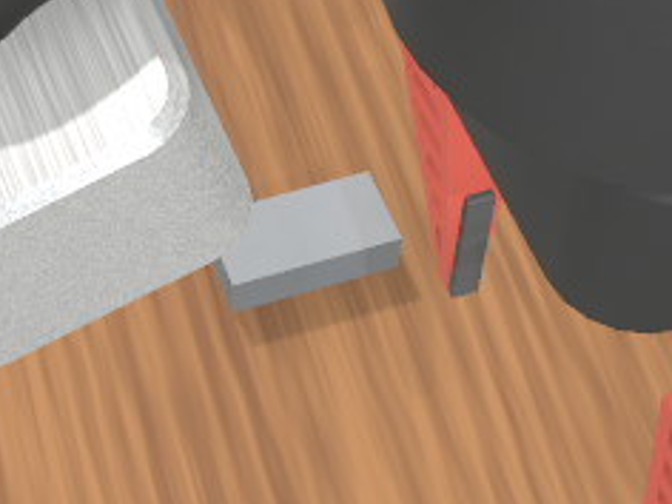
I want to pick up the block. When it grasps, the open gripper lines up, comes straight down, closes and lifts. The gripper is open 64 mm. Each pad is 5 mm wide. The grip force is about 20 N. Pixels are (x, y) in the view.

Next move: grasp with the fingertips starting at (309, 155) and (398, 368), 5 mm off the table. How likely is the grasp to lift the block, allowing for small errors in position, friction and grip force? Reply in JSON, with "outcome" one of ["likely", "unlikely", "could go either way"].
{"outcome": "likely"}
